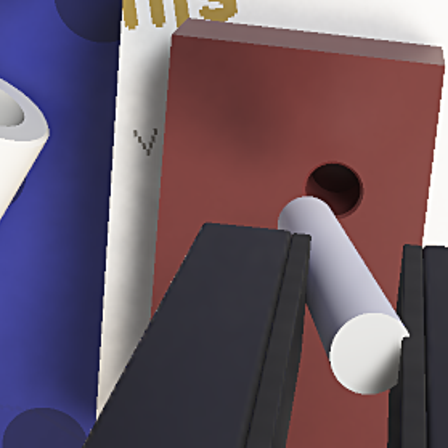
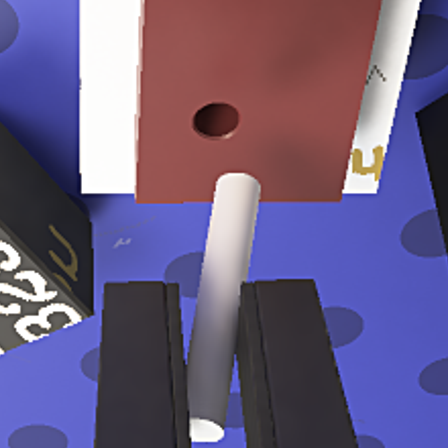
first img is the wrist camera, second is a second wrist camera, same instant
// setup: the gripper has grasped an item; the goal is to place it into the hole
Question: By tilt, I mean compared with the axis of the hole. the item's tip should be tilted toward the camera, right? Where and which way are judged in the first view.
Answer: yes

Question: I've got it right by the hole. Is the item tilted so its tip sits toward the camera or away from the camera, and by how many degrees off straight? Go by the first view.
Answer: Tip away from the camera, 9.2°

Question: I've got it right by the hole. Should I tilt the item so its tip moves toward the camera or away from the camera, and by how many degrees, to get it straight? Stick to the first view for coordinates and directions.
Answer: Tip toward the camera, 9.2°

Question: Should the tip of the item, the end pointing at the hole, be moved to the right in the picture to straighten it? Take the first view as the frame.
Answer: Yes

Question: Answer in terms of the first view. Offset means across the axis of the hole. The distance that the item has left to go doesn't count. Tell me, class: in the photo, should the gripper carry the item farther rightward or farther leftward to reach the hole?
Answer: It should carry it farther rightward.

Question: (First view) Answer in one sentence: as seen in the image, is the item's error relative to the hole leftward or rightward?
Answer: Its error is leftward.

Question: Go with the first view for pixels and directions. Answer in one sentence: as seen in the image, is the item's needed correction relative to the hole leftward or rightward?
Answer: Its needed correction is rightward.
